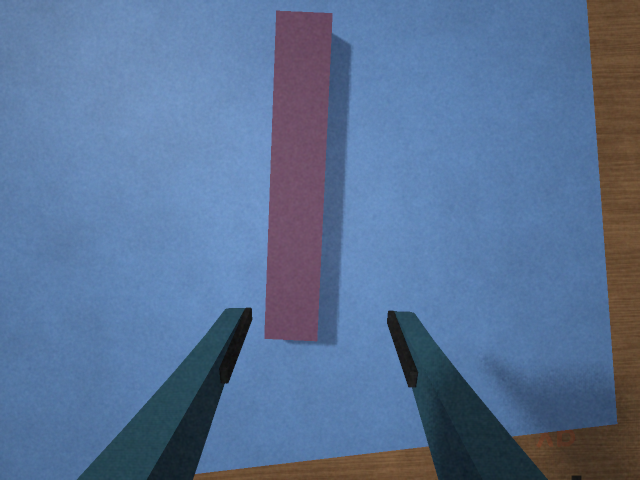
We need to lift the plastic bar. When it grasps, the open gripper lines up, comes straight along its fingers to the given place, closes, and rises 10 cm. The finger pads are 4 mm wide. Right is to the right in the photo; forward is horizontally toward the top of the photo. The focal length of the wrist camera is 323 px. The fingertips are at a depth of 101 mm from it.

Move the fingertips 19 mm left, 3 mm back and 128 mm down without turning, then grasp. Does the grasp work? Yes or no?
Yes

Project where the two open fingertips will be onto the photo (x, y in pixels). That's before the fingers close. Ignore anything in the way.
[264, 265] and [324, 266]

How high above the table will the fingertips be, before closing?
6 mm
